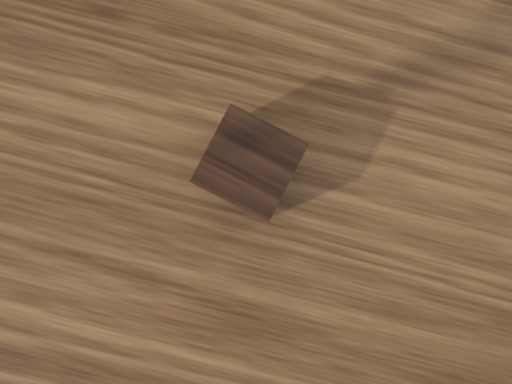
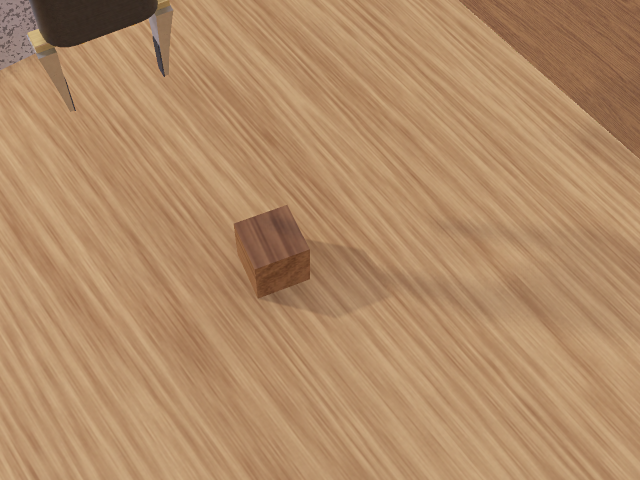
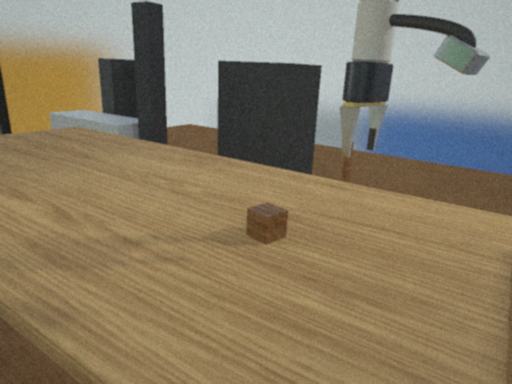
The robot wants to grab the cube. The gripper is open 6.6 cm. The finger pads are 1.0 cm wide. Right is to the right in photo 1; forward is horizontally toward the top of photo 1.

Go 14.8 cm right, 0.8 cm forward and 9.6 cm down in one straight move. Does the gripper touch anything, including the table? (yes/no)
no
